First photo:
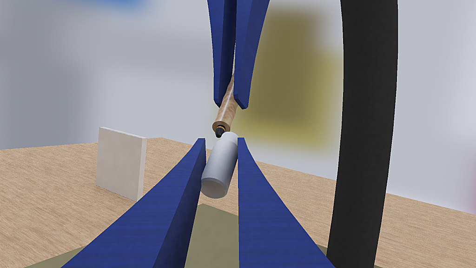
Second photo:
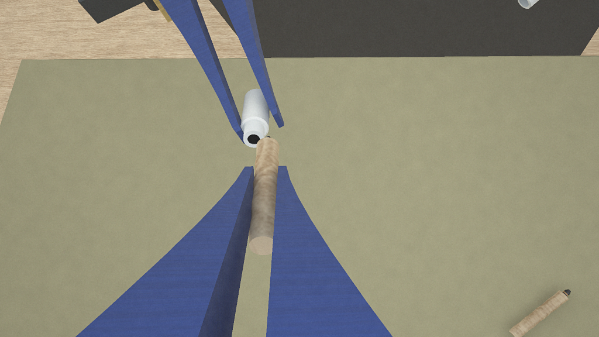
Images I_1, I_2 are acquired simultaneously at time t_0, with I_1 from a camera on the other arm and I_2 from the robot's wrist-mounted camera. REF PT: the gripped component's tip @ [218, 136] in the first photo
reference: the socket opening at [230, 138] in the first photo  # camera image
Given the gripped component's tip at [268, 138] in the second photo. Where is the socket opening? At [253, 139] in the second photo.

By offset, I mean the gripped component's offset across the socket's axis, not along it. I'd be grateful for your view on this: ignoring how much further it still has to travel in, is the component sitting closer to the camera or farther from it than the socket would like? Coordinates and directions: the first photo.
farther
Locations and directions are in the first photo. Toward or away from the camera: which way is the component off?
Away from the camera
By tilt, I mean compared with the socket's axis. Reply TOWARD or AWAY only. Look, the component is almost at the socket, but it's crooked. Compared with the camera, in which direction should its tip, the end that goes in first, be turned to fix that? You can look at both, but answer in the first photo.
TOWARD
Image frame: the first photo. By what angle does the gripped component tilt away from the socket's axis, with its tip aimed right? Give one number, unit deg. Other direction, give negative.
1
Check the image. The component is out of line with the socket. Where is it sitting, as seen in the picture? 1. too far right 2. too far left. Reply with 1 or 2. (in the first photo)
2
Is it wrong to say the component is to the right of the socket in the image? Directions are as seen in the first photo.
Yes
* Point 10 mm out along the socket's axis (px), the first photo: [235, 124]
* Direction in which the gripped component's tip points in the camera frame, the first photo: [-0.19, 0.65, -0.74]
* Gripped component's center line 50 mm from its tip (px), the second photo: [263, 242]
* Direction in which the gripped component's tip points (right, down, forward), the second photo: [-0.03, -0.61, 0.79]
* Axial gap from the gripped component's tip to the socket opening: 1 mm
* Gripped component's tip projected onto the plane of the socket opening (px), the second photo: [268, 136]
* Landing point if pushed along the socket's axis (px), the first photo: [217, 138]
